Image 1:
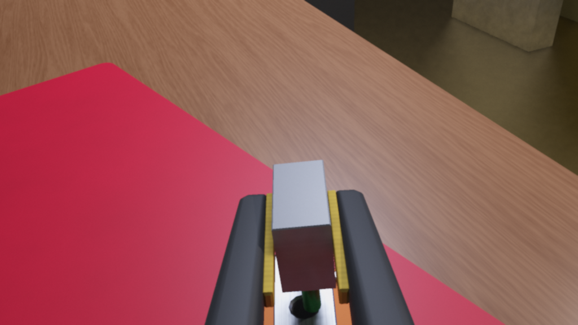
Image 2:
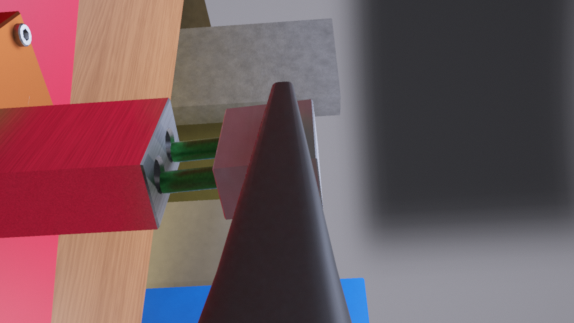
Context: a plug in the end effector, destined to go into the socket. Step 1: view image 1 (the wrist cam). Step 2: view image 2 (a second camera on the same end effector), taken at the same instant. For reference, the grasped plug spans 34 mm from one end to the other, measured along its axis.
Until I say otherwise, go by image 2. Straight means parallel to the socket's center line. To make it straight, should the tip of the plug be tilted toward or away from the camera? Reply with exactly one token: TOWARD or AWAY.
TOWARD
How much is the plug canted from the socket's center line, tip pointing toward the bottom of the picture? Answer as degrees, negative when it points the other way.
3
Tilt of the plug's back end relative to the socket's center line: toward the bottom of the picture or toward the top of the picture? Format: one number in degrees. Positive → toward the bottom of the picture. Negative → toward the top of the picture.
-3
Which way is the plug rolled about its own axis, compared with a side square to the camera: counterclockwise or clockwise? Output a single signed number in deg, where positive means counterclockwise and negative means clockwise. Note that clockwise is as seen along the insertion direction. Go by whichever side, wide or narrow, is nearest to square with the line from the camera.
33
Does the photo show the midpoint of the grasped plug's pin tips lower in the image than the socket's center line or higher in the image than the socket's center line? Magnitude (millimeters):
1.8 mm lower
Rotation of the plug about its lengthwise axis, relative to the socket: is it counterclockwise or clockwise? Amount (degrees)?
0 deg
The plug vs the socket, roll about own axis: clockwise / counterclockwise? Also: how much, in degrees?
0 deg
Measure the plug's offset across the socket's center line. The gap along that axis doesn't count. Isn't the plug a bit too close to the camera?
No
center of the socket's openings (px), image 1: [303, 289]
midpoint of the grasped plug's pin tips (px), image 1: [311, 287]
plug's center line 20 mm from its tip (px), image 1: [304, 233]
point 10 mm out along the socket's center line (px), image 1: [302, 262]
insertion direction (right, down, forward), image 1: [0.05, 0.83, 0.56]
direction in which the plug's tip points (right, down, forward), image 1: [0.11, 0.82, 0.56]
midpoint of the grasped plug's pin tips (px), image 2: [168, 166]
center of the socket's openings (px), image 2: [165, 159]
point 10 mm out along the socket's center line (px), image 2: [209, 156]
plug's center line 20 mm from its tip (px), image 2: [256, 157]
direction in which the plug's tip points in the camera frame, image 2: [-0.99, 0.10, 0.07]
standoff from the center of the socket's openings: 0.3 mm
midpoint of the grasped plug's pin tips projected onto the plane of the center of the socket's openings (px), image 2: [167, 167]
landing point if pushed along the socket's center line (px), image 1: [311, 288]
